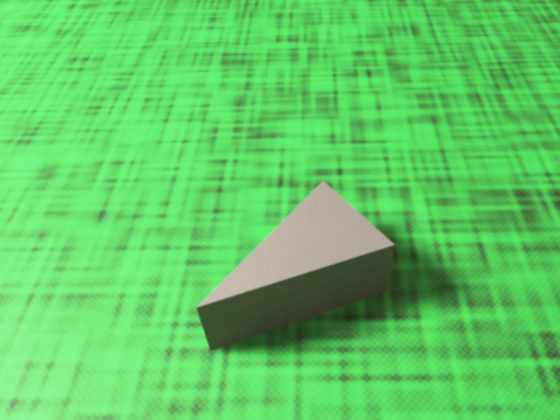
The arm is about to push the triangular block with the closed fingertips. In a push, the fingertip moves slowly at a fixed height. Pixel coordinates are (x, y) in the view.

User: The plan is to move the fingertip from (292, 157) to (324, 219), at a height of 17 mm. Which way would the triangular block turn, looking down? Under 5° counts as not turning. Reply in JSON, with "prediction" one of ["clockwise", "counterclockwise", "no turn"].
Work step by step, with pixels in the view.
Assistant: In the view, it goes mostly down.
The center of mass is at (309, 264). Projected to the push's height, it's at (309, 253).
The push's line passes right of the center of mass.
Pushing down, right of the center of mass, turns it clockwise.
Answer: {"prediction": "clockwise"}
